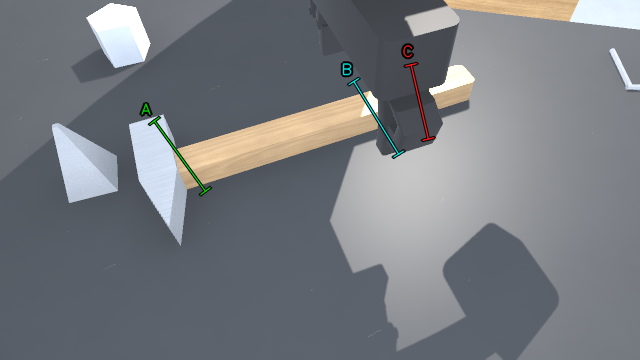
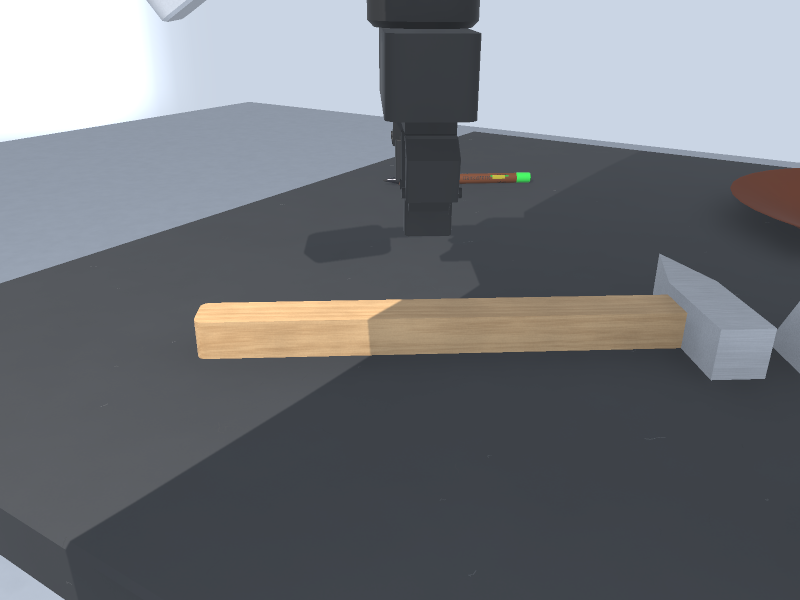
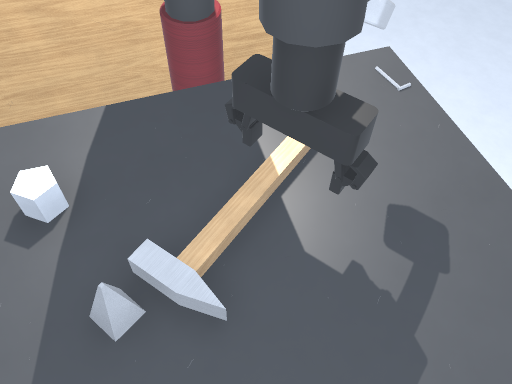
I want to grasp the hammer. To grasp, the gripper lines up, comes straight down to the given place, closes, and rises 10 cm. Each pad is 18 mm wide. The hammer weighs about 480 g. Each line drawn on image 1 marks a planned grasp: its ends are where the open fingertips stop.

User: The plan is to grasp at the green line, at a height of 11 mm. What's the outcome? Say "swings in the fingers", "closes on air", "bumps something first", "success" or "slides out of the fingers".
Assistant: success

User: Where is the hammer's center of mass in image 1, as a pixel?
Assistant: (185, 162)
